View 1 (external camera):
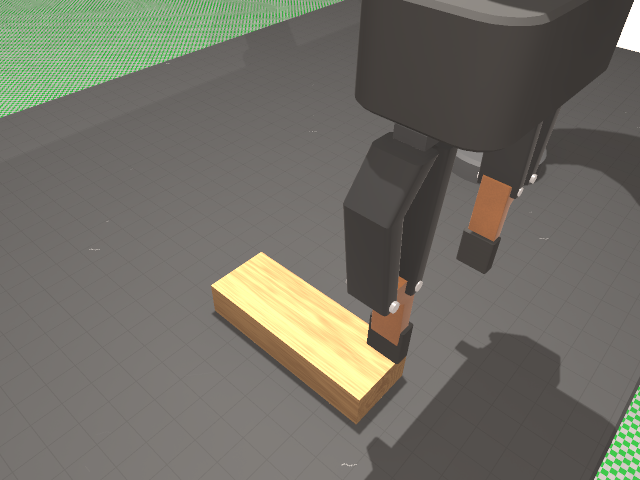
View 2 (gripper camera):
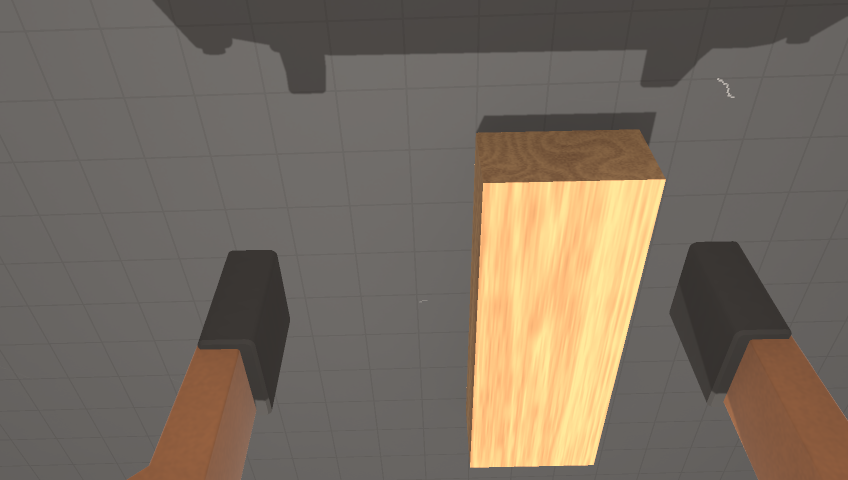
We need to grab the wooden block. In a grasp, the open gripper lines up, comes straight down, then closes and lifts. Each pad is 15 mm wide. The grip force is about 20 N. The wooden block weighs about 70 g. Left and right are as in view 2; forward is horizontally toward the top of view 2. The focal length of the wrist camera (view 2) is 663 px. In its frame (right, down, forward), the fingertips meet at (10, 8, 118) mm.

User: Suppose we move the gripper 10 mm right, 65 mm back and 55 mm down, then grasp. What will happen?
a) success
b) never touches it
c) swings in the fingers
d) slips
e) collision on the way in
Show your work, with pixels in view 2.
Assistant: Open fingertips: (372, 318) and (602, 313)
Their height above the table: 9 mm
Way in: a finger hits the wooden block at (619, 329).
Answer: e

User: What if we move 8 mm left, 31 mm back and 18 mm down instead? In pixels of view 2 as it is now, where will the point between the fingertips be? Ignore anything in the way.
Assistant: (431, 328)

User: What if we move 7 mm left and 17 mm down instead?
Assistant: (436, 226)

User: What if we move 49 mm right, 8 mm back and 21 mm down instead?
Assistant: (703, 241)

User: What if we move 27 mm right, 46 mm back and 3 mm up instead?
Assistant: (594, 447)

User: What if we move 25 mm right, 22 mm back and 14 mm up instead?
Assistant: (615, 421)

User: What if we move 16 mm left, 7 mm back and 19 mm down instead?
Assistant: (395, 248)
